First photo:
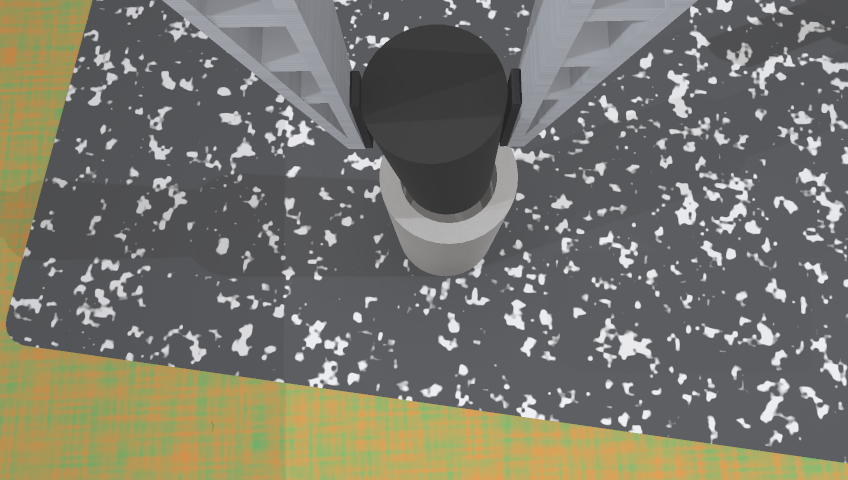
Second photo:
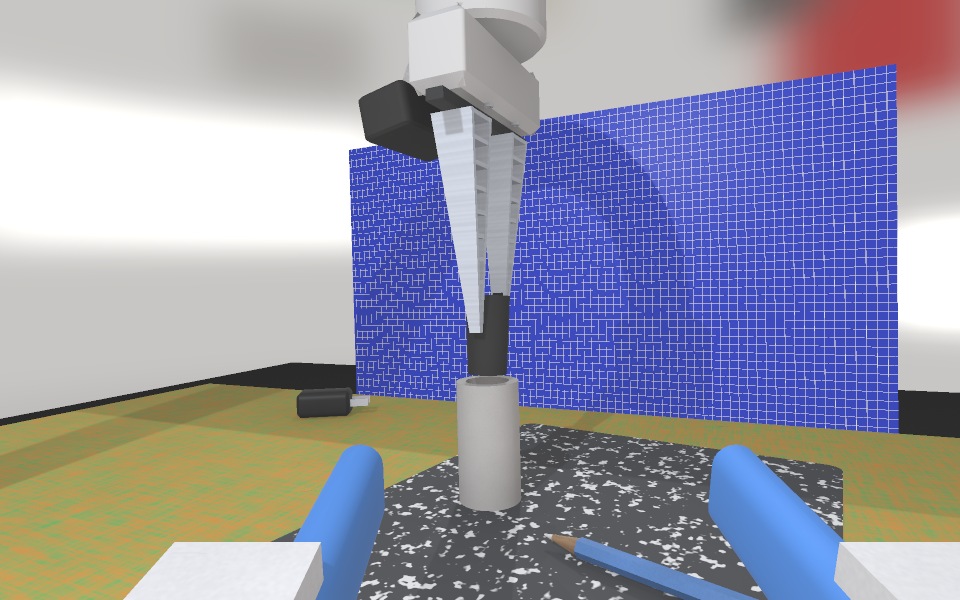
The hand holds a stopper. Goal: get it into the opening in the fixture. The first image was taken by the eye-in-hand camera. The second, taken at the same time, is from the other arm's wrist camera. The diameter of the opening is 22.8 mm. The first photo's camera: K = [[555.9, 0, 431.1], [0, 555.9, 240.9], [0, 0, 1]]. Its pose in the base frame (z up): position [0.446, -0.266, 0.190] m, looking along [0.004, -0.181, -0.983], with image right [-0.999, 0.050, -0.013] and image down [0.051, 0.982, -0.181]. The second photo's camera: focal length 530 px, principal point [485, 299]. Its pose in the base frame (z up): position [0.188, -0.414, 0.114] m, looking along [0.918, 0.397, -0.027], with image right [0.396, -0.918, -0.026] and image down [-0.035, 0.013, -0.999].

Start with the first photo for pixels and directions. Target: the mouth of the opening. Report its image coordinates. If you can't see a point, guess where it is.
[448, 175]

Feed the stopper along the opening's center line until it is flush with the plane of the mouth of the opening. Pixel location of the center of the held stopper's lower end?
[447, 175]

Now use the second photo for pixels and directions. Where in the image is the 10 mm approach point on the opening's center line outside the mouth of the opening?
[486, 361]

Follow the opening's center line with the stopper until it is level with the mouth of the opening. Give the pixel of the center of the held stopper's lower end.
[487, 380]

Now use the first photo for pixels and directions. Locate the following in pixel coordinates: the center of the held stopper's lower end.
[447, 171]

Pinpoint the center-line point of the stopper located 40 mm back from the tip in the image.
[433, 94]

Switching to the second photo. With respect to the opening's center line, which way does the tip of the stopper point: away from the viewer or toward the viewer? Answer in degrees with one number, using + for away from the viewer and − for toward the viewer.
-4

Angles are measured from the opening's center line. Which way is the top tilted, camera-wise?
Away from the camera.

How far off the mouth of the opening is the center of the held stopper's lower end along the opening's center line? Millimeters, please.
3.4 mm

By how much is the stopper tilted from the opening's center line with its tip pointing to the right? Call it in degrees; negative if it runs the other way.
-2

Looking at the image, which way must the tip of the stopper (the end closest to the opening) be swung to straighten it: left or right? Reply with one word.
right

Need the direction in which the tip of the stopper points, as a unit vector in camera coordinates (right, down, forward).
[0.00, 1.00, -0.04]

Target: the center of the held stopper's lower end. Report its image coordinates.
[487, 373]

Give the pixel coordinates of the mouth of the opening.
[487, 380]
